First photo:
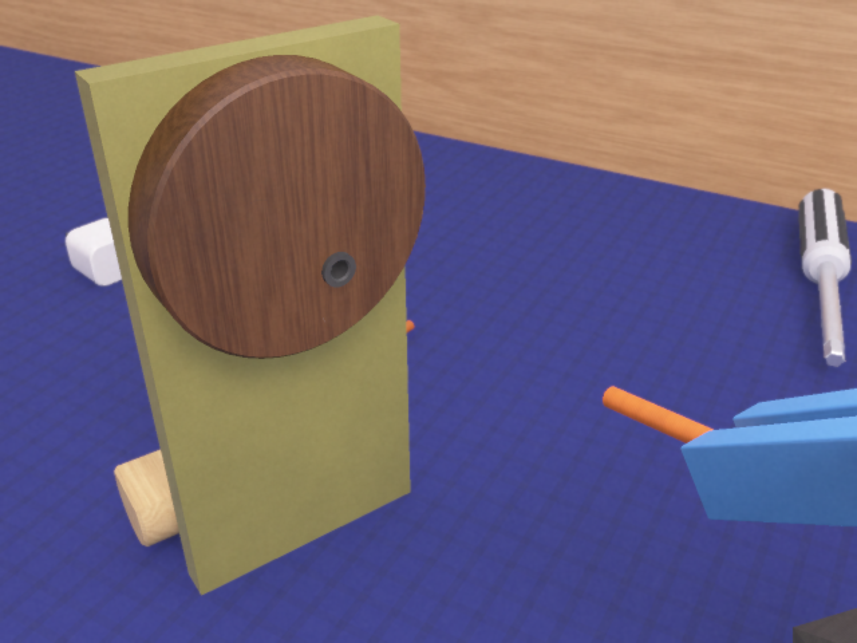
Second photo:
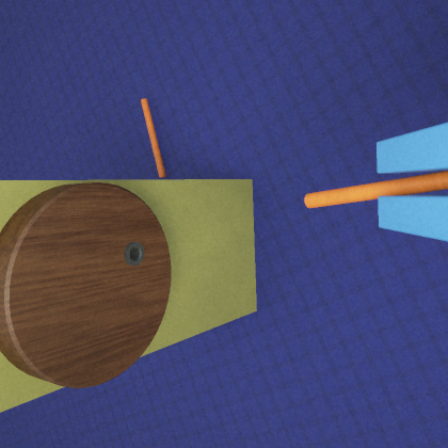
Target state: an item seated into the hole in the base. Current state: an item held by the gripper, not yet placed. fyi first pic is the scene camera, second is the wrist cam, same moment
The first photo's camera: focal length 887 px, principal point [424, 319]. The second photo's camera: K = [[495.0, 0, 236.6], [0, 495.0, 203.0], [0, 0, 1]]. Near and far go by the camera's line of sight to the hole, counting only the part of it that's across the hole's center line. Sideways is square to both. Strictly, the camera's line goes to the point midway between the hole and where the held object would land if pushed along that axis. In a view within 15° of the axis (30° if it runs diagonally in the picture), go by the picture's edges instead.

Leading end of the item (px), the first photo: [608, 396]
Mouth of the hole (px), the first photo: [340, 270]
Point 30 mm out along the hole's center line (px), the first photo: [400, 319]
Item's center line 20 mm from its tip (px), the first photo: [685, 430]
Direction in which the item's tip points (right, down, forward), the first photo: [-0.65, -0.29, 0.70]
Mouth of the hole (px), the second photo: [135, 253]
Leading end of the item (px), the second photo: [308, 201]
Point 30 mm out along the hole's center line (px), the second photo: [188, 257]
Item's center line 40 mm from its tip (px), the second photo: [428, 182]
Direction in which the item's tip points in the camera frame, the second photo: [-0.72, 0.12, 0.69]
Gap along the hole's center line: 82.3 mm
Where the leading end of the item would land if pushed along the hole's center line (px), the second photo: [134, 204]
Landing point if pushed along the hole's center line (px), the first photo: [404, 251]
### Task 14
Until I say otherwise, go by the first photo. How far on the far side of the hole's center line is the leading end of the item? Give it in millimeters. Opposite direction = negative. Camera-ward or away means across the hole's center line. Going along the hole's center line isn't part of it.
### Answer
14.6
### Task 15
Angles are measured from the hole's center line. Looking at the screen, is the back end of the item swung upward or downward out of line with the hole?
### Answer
upward
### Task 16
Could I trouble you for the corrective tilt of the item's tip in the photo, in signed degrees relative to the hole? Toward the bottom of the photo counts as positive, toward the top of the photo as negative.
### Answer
-10°
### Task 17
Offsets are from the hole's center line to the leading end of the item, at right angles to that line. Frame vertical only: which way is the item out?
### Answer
Toward the top
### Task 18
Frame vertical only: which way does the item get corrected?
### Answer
Toward the bottom
